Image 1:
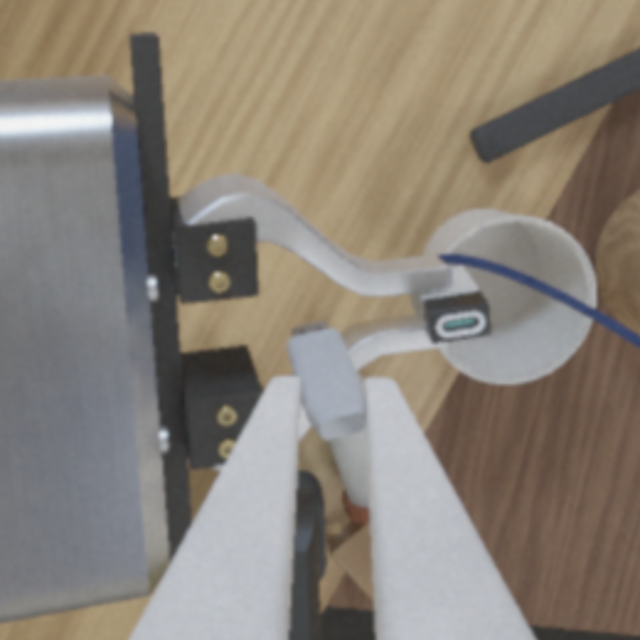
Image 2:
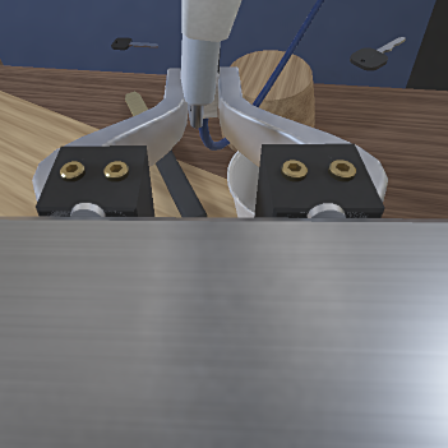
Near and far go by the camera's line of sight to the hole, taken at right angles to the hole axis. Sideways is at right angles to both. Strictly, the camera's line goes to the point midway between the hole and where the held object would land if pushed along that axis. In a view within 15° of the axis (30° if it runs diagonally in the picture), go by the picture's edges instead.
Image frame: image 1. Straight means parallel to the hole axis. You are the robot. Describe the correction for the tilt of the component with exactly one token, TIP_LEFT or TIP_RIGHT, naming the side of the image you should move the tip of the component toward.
TIP_RIGHT
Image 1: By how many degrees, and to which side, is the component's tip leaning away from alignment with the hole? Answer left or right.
2.7 degrees, left
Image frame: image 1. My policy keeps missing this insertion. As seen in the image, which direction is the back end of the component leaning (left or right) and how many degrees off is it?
Right, 2.7 degrees
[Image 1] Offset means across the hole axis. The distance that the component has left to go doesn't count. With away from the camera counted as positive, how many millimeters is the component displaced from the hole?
-13.7 mm
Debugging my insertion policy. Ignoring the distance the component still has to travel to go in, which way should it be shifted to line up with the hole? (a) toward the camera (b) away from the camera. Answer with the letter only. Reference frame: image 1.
b
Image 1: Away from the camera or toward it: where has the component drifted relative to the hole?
Toward it
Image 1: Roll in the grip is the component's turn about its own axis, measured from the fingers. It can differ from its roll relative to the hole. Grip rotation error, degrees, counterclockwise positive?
+9.2°
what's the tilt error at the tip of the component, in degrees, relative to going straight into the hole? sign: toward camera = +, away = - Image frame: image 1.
+5.1°
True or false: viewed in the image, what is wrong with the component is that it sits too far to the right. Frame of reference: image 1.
False
